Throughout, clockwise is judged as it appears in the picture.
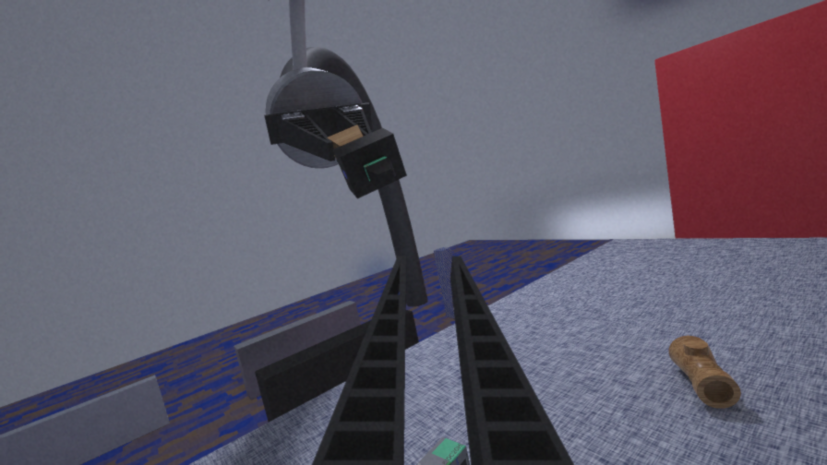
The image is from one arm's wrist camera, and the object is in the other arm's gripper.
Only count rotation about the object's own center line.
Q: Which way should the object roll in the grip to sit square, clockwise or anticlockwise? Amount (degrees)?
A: Clockwise, 15°
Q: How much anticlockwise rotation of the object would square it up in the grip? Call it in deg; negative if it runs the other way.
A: -15
